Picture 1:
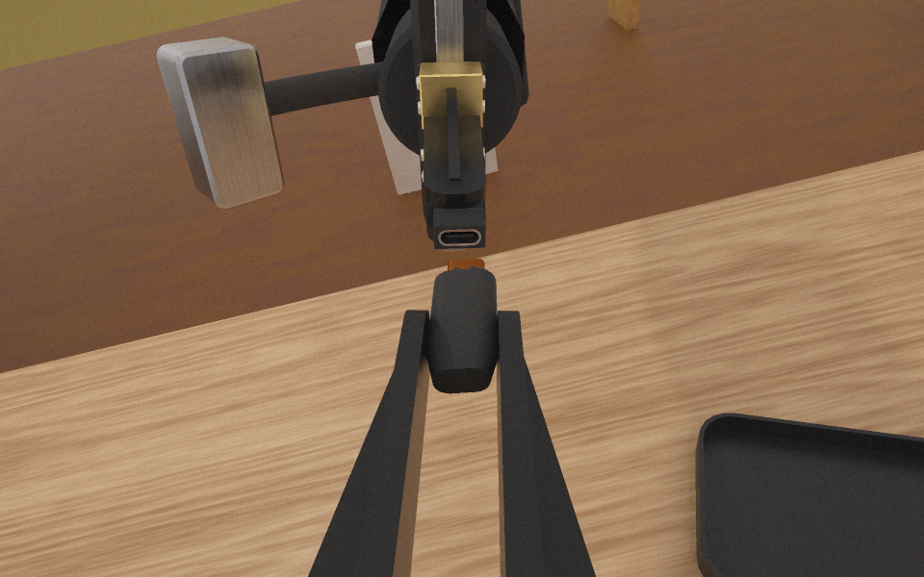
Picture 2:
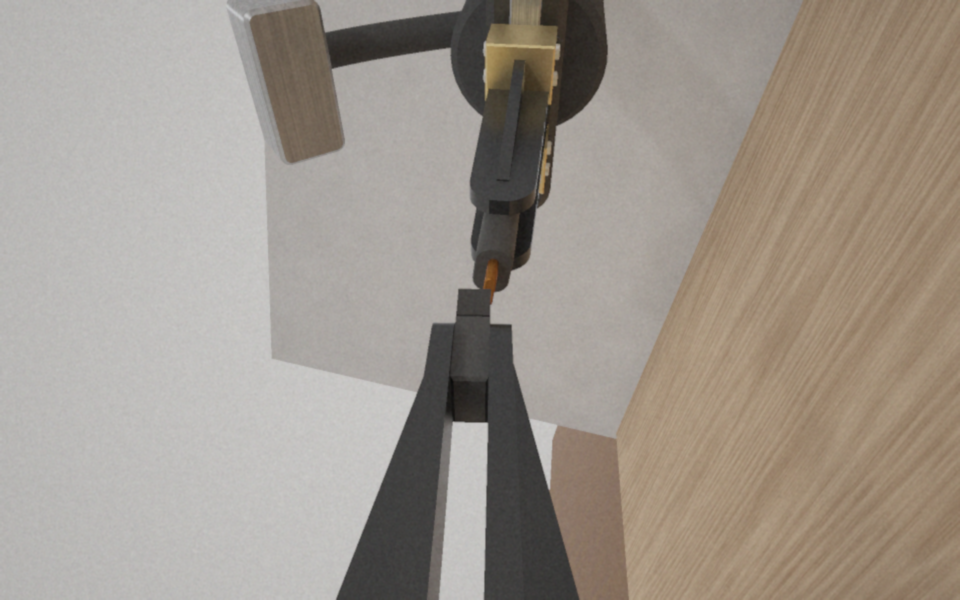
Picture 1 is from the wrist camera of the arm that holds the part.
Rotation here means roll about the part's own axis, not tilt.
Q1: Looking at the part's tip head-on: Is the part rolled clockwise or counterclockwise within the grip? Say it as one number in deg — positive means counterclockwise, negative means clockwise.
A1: -7
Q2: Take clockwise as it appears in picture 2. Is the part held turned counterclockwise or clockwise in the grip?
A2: Clockwise
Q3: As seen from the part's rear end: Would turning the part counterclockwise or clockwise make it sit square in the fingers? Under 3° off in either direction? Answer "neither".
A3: Clockwise
